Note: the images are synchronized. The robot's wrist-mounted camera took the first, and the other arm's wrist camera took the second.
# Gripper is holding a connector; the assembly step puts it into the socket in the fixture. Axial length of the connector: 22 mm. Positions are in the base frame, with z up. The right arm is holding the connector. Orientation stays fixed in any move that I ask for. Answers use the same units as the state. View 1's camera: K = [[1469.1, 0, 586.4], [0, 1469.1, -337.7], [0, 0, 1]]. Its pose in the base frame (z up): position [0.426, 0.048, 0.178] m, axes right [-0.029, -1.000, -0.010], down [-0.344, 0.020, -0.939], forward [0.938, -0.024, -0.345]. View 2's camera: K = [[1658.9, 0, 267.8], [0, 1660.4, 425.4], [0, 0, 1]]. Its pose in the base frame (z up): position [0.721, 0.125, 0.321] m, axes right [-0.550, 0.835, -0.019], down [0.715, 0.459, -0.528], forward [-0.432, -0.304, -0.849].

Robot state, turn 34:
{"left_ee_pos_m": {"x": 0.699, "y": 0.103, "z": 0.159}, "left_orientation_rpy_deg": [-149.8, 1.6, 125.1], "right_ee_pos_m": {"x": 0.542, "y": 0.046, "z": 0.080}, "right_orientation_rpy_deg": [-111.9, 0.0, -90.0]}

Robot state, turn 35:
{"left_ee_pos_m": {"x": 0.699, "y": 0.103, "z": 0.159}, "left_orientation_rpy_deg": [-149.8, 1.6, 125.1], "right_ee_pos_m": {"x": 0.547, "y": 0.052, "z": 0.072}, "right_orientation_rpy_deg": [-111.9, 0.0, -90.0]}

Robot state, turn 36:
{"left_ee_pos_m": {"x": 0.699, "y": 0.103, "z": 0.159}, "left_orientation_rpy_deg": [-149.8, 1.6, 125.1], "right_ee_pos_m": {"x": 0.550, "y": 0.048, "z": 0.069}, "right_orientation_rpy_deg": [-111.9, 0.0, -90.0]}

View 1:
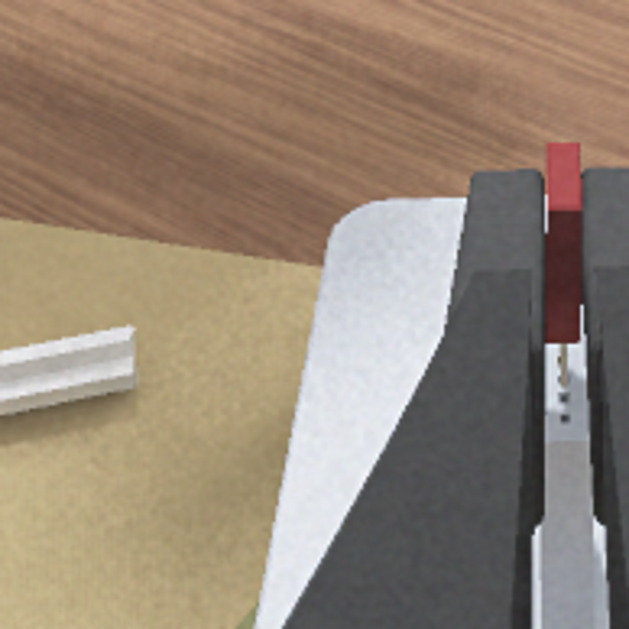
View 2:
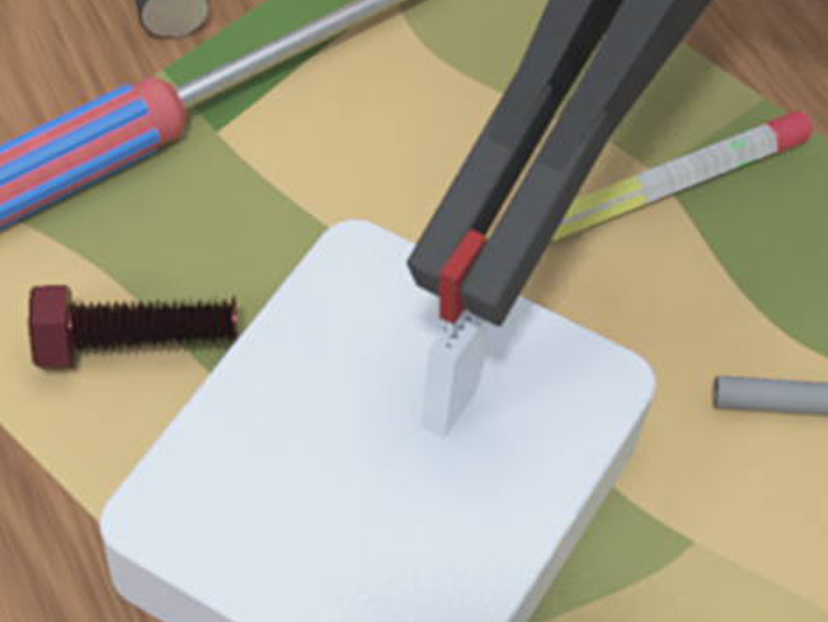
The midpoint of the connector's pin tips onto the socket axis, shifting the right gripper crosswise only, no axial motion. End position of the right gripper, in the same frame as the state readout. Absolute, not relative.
{"x": 0.550, "y": 0.048, "z": 0.069}

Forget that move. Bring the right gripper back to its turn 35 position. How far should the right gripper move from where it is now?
{"x": -0.003, "y": 0.004, "z": 0.003}
